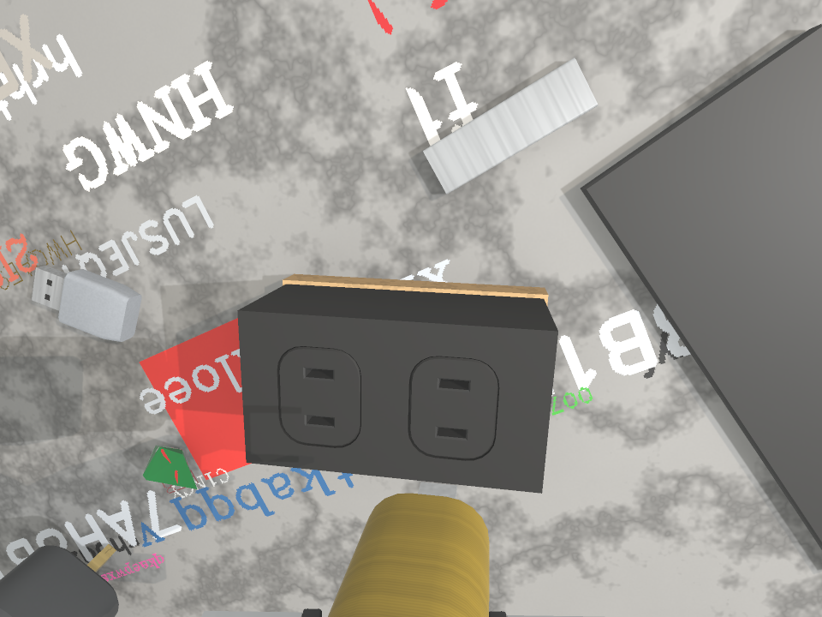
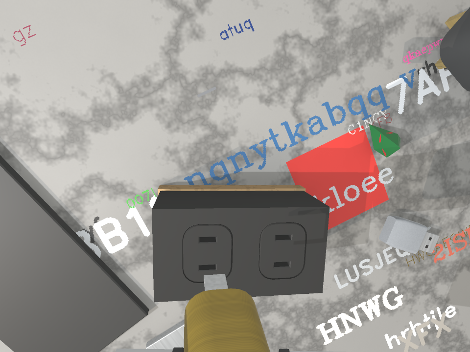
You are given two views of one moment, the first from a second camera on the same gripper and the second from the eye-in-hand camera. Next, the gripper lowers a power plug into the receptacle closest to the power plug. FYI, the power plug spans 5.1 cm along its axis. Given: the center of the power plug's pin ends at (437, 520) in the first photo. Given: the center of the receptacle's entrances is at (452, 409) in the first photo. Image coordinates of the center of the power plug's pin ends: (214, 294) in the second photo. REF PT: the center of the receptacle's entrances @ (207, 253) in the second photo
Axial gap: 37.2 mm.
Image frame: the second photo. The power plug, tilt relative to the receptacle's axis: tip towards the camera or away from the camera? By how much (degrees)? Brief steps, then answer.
If it were straight, the power plug would be seen about 32° from end-on
It's seen about 37° from end-on
Its tail end leans 37 - 32 = 5° away from the camera, so its tip points towards the camera
Answer: 5 degrees towards
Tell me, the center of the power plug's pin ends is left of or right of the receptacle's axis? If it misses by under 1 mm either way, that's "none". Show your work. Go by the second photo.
Tip at (214, 294), receptacle at (207, 253)
Gap along the axis ≈ 37.2 mm
Pushed straight in, it lands at (208, 245)
Its miss has a component of 1.2 px right
Scale that way ≈ 2.36 px/mm
Offset = 1.2 / 2.36 = 0.5 mm
Answer: none
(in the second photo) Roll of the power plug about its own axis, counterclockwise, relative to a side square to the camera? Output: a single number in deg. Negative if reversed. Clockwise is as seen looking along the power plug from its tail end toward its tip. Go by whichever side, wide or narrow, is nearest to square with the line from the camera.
-7
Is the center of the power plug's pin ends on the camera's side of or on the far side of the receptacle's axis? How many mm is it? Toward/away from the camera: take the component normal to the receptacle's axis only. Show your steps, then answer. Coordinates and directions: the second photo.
The second photo: tip at (214, 294), receptacle at (207, 253)
The first photo: tip at (437, 520), receptacle at (452, 409)
Let g be the gap along the axis, d the offset away from the second photo's camera, and s the offset to the right in the second photo
s ≈ 0.5 mm
In the second photo it looks 12.1 mm out along the axis: 0.42 g + 0.91 d = 12.1
In the first photo it looks 19.3 mm out along the axis: 0.43 g - 0.88 d + 0.19 s = 19.3
Solving: g = 37.0 mm, d = -3.8 mm
Answer: 3.8 mm to the camera's side
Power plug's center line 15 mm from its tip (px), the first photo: (427, 576)
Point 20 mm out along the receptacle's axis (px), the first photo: (446, 451)
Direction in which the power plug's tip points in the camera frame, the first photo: [0.15, -0.16, 0.98]
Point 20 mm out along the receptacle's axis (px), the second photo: (210, 277)
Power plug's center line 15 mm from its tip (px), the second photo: (218, 331)
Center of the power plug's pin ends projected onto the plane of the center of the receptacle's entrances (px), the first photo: (451, 423)
